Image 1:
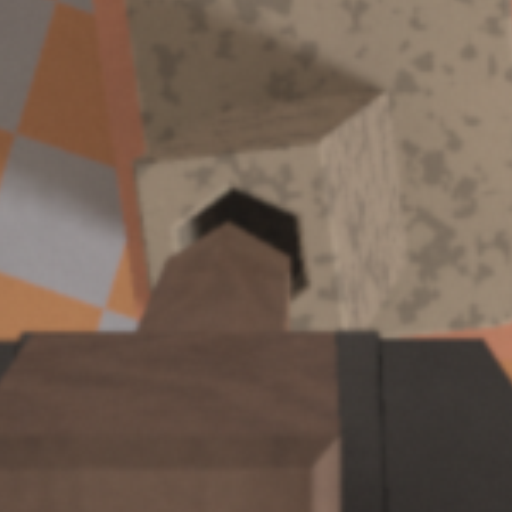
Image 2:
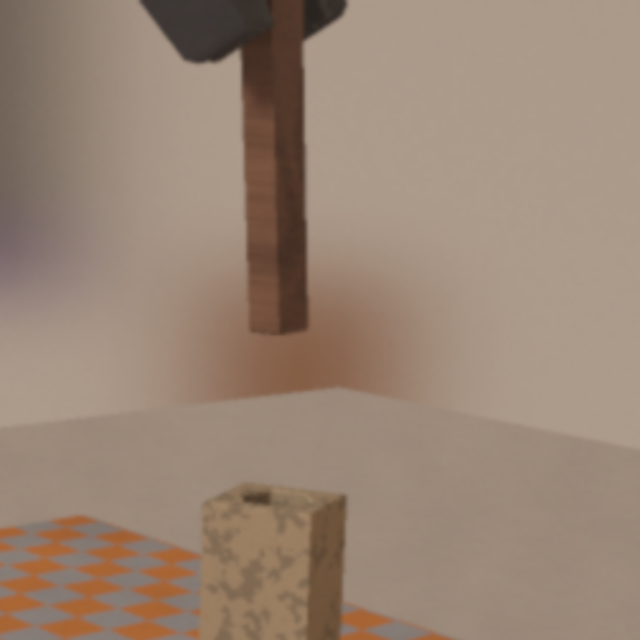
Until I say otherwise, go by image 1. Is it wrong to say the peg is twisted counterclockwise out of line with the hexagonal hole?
Yes

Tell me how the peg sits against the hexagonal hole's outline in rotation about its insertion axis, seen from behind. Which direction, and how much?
Clockwise, 7 degrees

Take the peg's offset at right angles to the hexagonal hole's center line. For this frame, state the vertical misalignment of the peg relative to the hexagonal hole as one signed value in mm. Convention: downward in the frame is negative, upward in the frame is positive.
+1 mm

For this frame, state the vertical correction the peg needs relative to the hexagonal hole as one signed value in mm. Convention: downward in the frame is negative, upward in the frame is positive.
-1 mm

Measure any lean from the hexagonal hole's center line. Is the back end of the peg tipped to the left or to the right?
right

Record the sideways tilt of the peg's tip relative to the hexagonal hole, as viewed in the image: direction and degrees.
Left, 7°

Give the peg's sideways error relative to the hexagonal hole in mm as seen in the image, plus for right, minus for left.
+3 mm

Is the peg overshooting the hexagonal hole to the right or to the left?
right

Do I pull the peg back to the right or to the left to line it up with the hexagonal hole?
left
